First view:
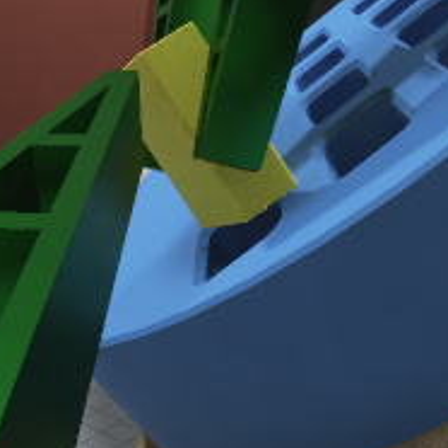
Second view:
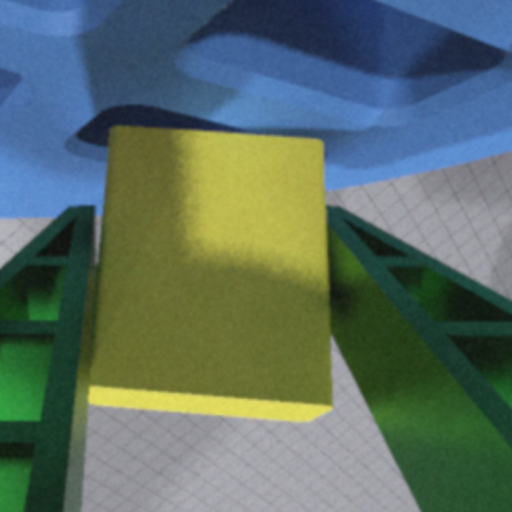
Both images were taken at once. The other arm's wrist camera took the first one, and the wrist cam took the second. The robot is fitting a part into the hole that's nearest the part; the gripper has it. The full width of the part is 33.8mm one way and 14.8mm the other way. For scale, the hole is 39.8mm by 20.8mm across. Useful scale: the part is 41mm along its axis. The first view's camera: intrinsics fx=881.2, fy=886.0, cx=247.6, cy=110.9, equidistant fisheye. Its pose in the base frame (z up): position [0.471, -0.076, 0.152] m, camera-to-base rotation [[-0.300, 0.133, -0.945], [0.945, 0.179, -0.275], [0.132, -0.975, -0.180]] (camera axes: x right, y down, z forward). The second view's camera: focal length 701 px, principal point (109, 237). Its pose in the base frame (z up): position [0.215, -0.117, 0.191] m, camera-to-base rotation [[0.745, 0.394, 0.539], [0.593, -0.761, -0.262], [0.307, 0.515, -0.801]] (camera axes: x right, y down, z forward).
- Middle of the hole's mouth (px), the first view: (236, 226)
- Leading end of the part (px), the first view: (247, 208)
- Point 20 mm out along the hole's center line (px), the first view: (180, 160)
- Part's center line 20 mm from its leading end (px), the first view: (198, 134)
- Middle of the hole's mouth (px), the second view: (196, 152)
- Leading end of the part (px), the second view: (211, 154)
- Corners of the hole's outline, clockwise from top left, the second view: (67, 150), (122, 105), (326, 155), (251, 188)
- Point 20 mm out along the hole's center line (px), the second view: (196, 265)
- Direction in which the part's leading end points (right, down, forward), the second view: [0.08, -0.92, 0.38]
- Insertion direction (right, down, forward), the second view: [0.03, -0.97, 0.25]
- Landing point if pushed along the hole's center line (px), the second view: (211, 143)
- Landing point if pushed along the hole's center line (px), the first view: (252, 214)

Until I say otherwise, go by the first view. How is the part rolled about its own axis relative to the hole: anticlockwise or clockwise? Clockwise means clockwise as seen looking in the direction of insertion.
Anticlockwise

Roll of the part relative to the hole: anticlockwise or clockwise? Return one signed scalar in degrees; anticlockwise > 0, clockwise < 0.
+27

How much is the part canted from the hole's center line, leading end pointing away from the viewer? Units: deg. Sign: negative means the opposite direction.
-5

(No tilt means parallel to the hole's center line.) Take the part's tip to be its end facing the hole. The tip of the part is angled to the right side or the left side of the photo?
It is angled to the left side.

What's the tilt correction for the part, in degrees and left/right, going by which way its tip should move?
7° right

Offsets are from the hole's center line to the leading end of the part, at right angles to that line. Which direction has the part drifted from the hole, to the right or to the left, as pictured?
It has drifted to the right.

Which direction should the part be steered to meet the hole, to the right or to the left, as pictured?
It should be steered to the left.
